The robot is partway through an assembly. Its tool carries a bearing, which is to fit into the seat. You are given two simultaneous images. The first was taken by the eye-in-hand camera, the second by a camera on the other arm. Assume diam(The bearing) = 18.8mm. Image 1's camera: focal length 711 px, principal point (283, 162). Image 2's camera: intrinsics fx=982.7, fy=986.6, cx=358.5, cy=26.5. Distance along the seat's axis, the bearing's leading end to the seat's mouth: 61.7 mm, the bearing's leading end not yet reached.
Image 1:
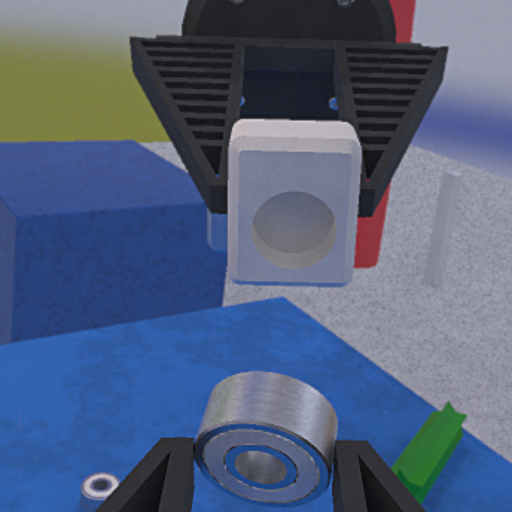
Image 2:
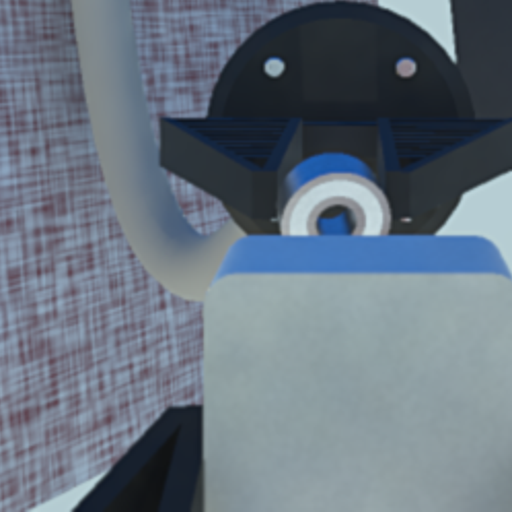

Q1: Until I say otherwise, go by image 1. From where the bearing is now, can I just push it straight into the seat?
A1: Not yet. Swing the bearing's rear end 11° right and 14° toward the camera, pivoting on its leading end. Shift the bearing 5 mm right and 1 mm toward the camera. Then push it straight in.
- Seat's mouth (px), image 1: (294, 231)
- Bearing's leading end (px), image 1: (272, 416)
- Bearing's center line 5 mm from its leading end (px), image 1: (265, 446)
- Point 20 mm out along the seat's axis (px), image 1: (296, 273)
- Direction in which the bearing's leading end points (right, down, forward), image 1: [0.18, -0.55, 0.82]
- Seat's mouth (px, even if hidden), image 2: (366, 370)
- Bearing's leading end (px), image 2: (336, 223)
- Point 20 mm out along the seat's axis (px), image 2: (365, 309)
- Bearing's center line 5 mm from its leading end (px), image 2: (331, 209)
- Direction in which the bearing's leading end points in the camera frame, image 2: [0.18, 0.29, -0.94]
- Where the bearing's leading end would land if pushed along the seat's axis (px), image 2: (323, 363)
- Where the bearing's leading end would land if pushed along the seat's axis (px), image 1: (273, 233)

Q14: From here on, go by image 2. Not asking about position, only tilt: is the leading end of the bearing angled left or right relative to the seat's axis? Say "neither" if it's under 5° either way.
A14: Right

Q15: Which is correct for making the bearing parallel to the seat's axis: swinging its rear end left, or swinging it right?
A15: Right
